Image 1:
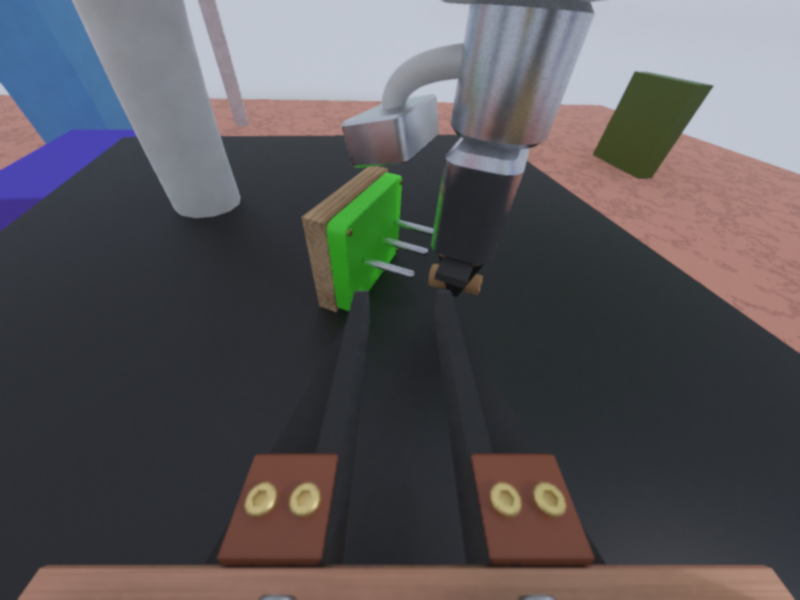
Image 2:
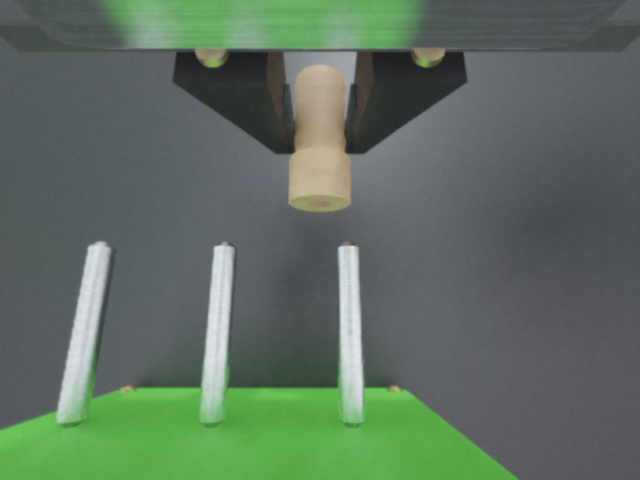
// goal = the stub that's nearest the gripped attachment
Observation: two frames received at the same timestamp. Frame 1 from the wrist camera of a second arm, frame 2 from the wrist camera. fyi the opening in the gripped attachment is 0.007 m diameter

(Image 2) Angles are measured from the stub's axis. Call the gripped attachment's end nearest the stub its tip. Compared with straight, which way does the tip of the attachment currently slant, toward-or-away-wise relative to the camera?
Away from the camera
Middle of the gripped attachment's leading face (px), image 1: (431, 274)
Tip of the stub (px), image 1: (414, 275)
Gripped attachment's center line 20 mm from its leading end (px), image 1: (455, 279)
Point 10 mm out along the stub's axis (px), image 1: (425, 279)
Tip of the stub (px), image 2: (348, 243)
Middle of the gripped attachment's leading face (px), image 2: (319, 204)
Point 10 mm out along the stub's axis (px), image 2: (347, 210)
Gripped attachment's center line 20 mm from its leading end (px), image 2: (320, 140)
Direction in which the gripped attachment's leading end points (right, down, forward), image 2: [0.00, 0.99, -0.16]
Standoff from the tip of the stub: 12.2 mm
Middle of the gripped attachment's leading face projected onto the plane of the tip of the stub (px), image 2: (319, 243)
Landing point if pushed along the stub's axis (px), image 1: (417, 270)

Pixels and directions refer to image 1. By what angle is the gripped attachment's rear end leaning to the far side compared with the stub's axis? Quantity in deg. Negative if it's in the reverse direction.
-4
